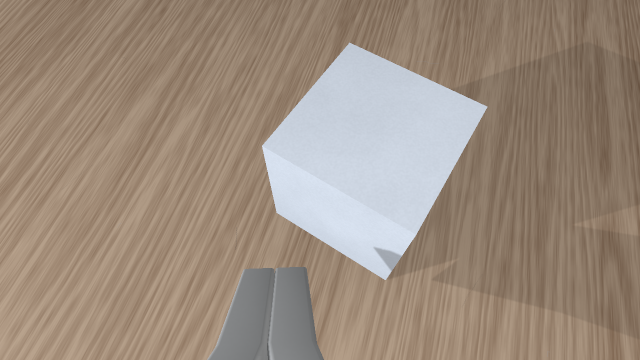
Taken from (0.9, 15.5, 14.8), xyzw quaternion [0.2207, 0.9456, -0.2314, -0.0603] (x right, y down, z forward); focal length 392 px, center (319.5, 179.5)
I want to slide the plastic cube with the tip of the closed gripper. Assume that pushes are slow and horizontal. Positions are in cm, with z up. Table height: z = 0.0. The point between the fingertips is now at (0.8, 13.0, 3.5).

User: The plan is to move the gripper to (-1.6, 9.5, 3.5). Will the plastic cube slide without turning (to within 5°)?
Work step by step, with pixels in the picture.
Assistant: The push goes from (276, 293) to (304, 165).
In the picture, it goes mostly up.
The center of mass is at (368, 166). Projected to the push's height, it's at (371, 152).
The push's line passes left of the center of mass.
Pushing up, left of the center of mass, turns it clockwise.
Answer: No

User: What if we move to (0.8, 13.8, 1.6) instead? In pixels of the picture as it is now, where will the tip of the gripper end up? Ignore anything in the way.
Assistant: (291, 328)

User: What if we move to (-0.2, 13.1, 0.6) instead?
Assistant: (314, 301)
